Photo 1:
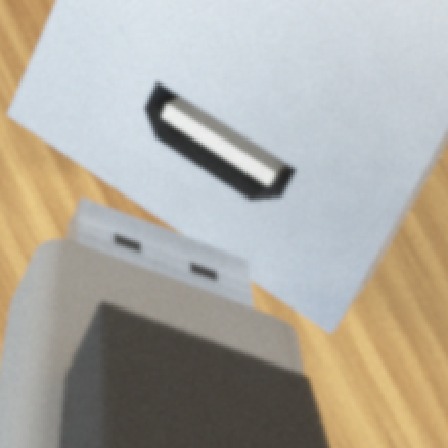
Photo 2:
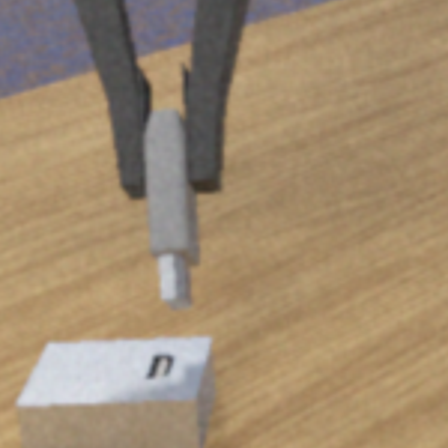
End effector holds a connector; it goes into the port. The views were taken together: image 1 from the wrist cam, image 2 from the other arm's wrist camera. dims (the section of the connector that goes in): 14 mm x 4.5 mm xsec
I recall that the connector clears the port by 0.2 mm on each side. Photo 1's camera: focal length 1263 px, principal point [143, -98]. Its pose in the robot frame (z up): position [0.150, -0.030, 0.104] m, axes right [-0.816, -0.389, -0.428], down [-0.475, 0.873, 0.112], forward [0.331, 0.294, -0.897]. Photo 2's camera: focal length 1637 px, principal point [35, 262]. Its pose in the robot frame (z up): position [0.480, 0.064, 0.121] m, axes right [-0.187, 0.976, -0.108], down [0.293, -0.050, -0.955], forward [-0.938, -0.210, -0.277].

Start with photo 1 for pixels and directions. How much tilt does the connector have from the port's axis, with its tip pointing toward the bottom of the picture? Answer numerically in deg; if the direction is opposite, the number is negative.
-10
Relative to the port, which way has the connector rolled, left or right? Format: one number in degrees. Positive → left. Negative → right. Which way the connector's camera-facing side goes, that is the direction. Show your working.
Across its tip, its midline runs from [70, 218] to [235, 280]
Matched to the port, that would run from [70, 218] to [235, 280]
So it's rolled about 0°
So: 0
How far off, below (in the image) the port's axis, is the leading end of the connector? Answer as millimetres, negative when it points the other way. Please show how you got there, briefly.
Tip at [153, 249], port at [213, 147]
Gap along the axis ≈ 12.2 mm
Pushed straight in, it lands at [212, 199]
Its miss has a component of 52.1 px toward the bottom of the picture
Scale that way ≈ 11.13 px/mm
Offset = 52.1 / 11.13 = 4.7 mm
So: 4.7
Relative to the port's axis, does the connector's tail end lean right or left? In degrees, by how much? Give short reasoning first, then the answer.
Tip at [153, 249]
10 mm back along its center line: [154, 328]
If it were straight, that would be at [93, 300]
The difference has a component of 54.8 px right
At about 12.99 px/mm, that's 54.8 / 12.99 = 4.2 mm
Its tail end leans asin(4.2 / 10) = 25° that way, so its tip points left
So: right, 25°
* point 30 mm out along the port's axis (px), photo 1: [38, 278]
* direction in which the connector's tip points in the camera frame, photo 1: [0.00, -0.30, 0.96]
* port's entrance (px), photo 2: [161, 366]
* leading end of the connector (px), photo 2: [178, 304]
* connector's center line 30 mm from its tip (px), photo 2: [170, 159]
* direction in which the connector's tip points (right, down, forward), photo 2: [0.03, 0.98, -0.19]
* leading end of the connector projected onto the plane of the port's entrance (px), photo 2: [183, 361]
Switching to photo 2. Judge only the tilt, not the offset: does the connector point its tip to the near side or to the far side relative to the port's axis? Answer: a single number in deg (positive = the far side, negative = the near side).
-27
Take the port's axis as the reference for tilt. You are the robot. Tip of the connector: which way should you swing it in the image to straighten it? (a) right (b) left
a
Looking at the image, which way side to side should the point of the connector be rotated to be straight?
Right
